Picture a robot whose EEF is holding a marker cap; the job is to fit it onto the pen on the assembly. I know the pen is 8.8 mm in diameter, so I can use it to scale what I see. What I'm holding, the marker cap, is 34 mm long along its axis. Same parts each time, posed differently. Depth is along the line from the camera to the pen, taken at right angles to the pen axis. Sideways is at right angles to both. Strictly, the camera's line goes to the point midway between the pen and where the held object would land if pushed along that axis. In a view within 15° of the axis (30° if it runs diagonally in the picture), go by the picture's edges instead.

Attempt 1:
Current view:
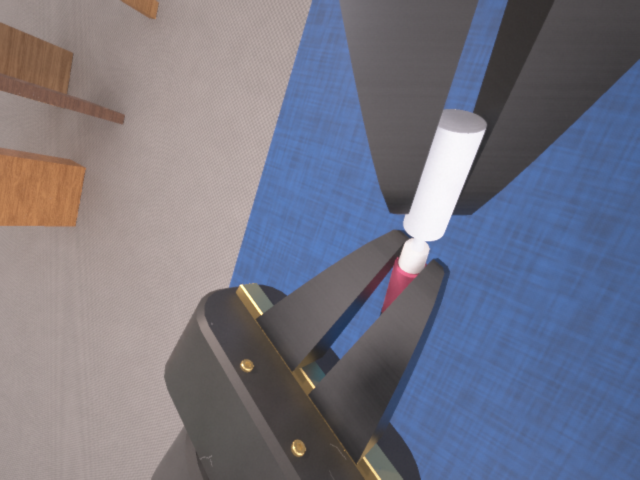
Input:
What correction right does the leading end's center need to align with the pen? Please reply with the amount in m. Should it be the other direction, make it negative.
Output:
0.000
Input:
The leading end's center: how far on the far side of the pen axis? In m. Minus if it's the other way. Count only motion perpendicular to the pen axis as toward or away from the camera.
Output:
0.000
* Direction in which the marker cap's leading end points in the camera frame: [-0.01, 0.69, 0.72]
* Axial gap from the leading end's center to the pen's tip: 0.003 m

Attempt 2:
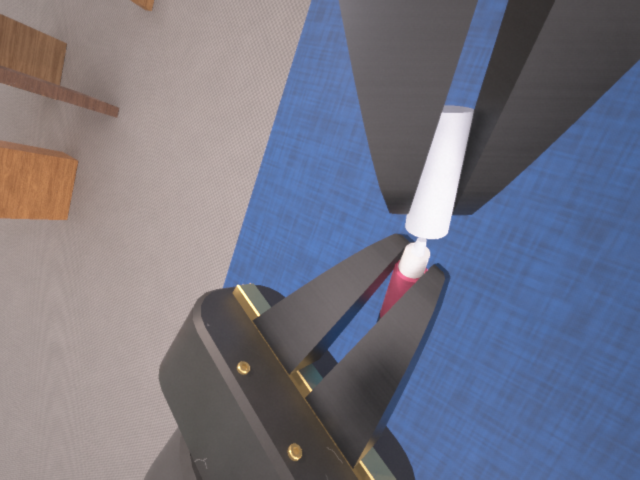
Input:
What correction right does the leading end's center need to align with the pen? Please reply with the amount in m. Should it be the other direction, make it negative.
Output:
0.000
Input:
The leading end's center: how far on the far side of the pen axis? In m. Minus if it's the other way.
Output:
0.000
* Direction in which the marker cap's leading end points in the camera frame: [0.01, 0.86, 0.51]
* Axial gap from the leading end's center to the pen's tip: 0.005 m

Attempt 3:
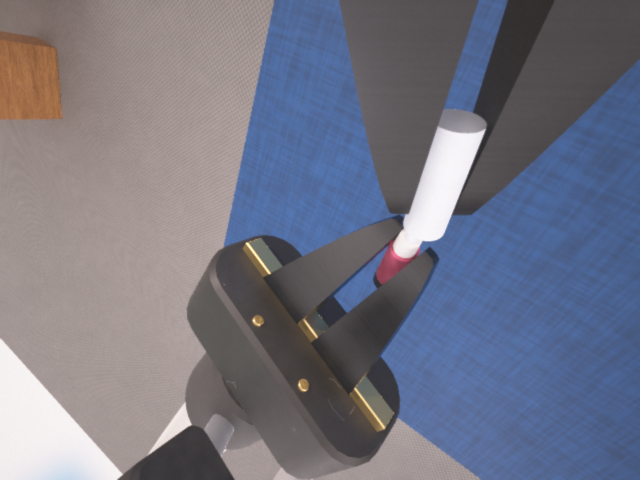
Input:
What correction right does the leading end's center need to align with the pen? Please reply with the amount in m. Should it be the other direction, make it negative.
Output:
-0.002
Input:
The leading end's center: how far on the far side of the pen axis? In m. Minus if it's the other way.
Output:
-0.002
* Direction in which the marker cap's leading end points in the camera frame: [-0.01, 0.69, 0.72]
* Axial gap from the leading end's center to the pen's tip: 0.008 m

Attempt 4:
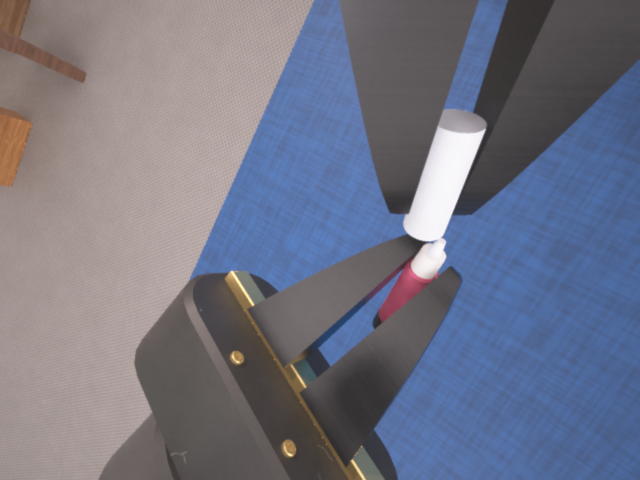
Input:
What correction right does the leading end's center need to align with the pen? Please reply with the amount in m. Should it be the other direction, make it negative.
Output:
0.007
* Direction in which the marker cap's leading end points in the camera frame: [-0.01, 0.69, 0.72]
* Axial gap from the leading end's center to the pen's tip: 0.003 m

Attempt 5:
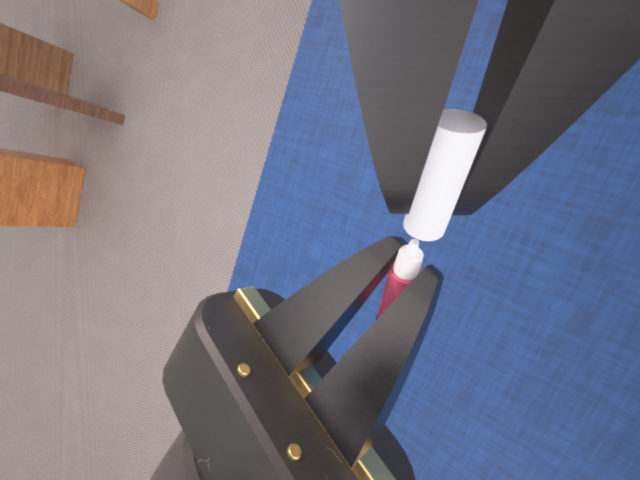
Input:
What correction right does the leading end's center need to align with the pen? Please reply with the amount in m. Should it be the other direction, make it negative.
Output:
-0.001
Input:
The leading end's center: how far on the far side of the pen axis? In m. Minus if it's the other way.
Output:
0.001
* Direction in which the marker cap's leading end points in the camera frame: [-0.01, 0.69, 0.72]
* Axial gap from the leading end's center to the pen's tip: 0.006 m

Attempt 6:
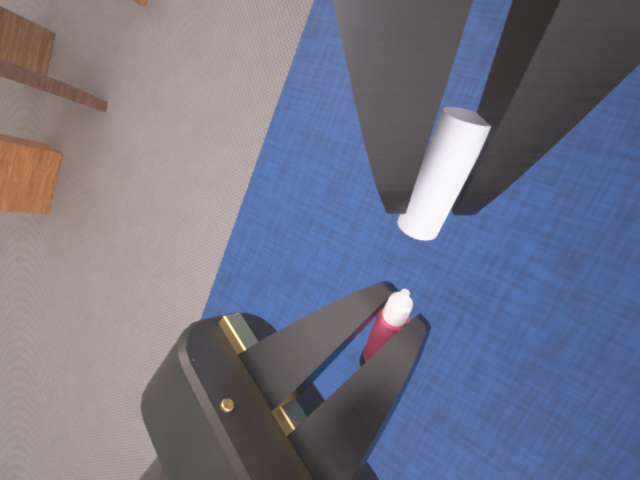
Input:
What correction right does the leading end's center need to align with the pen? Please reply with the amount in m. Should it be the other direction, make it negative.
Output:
0.005
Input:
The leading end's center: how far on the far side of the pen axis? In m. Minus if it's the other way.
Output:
0.009
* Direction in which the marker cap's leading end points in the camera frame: [-0.17, 0.76, 0.62]
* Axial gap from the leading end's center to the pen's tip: 0.019 m

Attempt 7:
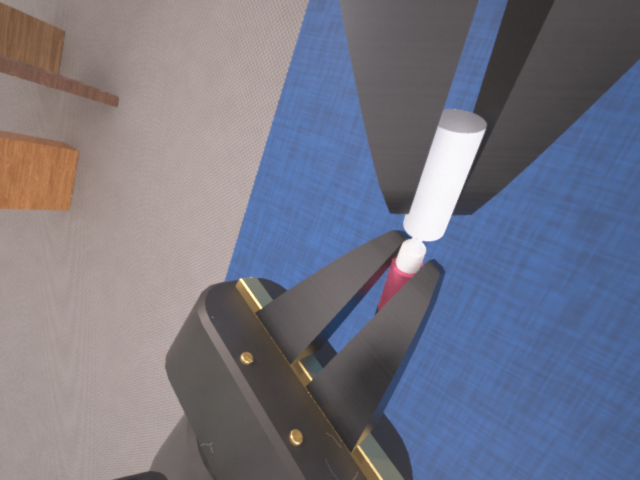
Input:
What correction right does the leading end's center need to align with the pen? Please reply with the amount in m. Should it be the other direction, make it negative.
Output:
0.000
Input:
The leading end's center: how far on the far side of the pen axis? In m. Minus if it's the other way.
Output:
-0.001
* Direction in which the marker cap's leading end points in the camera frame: [-0.01, 0.69, 0.72]
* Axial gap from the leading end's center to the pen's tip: 0.006 m

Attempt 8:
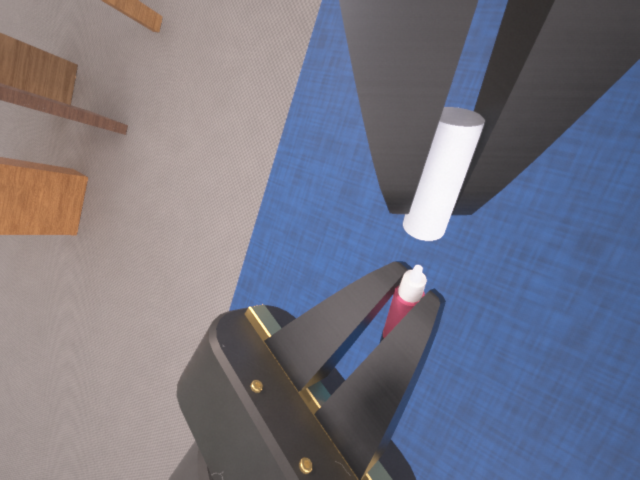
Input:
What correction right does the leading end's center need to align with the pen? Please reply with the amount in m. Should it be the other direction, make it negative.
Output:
0.003
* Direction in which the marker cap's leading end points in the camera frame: [-0.02, 0.75, 0.66]
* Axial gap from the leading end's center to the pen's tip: 0.018 m
